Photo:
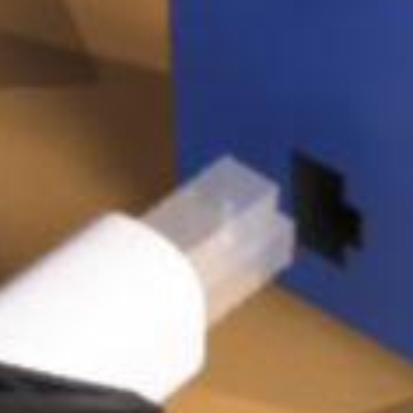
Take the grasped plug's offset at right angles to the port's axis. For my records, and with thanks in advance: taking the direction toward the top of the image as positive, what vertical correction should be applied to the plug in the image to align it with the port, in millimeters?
-3.5 mm
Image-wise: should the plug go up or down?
Down
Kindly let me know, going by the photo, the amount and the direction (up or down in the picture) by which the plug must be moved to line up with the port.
Down, 3.5 mm
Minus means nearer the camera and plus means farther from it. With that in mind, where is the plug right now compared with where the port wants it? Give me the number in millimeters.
-2.4 mm
